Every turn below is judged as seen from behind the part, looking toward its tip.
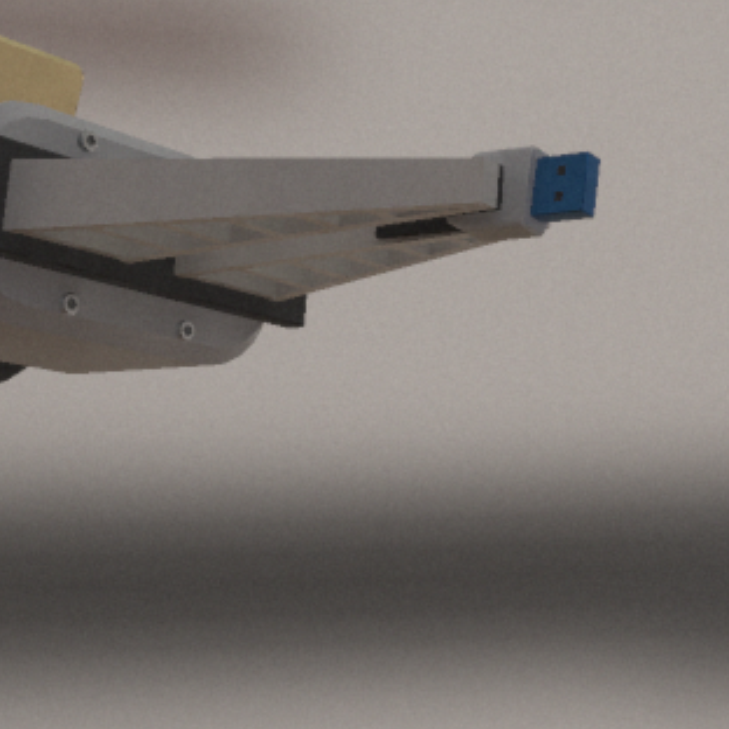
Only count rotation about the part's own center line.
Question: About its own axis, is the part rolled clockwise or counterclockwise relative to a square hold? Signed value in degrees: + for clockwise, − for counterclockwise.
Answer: -7

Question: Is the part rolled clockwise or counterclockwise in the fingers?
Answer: Counterclockwise
